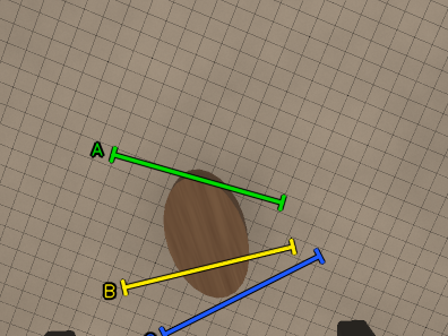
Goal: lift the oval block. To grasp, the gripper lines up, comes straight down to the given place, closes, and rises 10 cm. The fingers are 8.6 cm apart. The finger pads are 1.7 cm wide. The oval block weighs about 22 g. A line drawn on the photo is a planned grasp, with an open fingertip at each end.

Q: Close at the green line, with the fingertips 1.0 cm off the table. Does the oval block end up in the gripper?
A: No
